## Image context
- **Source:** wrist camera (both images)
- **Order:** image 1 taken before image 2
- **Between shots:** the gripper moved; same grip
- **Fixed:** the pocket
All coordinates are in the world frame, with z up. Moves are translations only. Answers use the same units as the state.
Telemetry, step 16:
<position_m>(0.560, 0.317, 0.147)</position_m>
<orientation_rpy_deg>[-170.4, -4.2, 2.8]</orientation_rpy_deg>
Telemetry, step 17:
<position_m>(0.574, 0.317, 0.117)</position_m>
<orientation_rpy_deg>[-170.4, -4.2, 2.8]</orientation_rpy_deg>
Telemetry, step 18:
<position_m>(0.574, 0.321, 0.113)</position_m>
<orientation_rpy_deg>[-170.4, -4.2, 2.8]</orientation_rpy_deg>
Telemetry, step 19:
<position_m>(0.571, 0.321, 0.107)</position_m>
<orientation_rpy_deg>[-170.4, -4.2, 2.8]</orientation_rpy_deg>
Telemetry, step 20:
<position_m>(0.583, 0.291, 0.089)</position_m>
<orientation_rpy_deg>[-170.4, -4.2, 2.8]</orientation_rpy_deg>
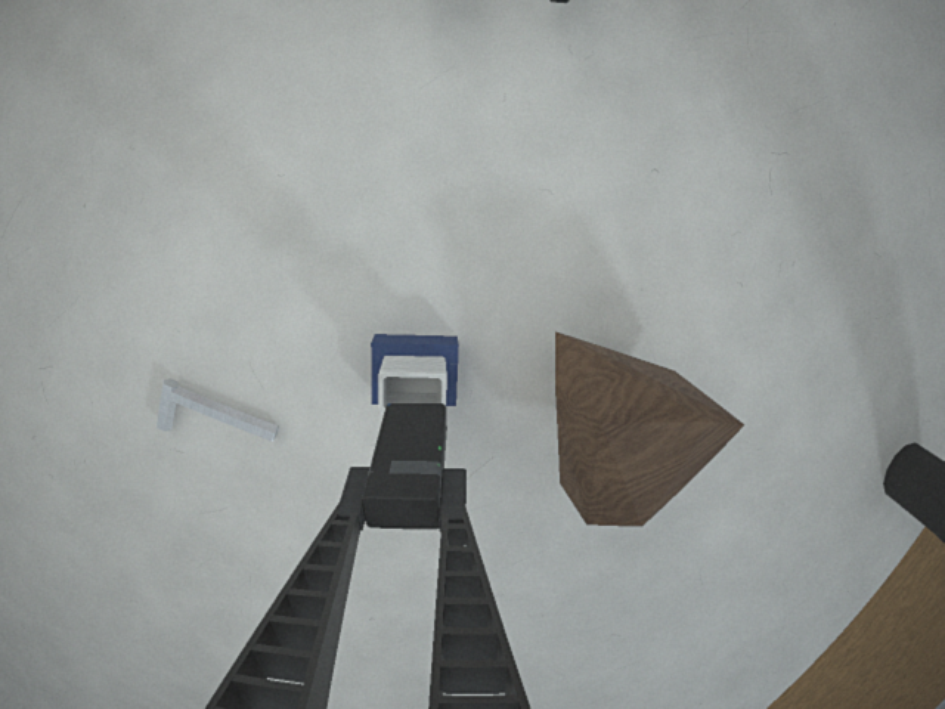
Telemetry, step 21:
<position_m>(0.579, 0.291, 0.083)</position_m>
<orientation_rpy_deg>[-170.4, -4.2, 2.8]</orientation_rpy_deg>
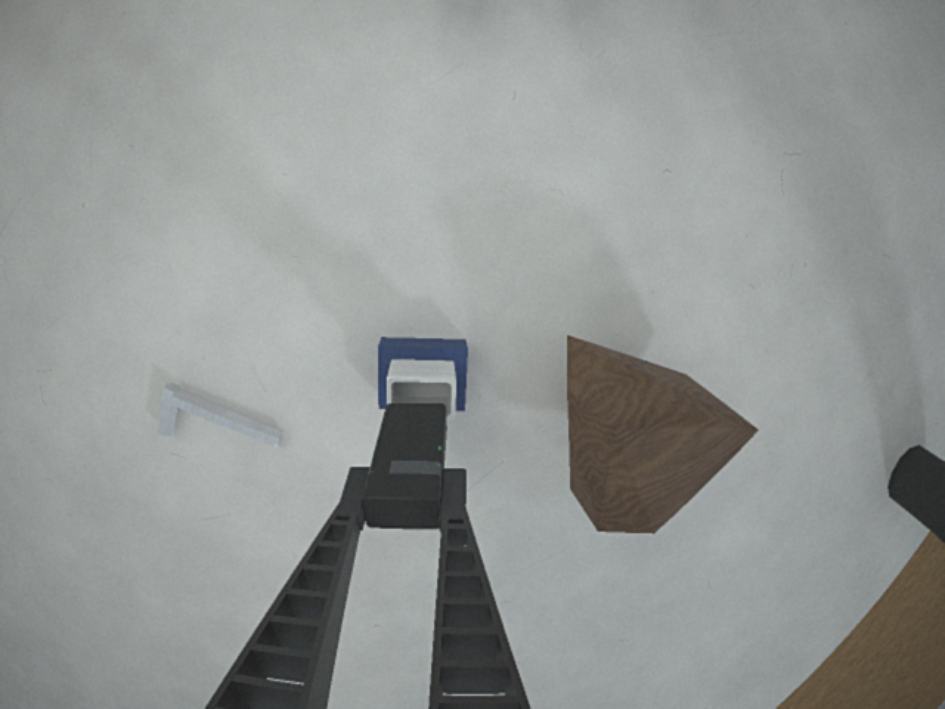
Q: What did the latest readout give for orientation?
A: [-170.4, -4.2, 2.8]
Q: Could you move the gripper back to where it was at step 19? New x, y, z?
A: (0.571, 0.321, 0.107)
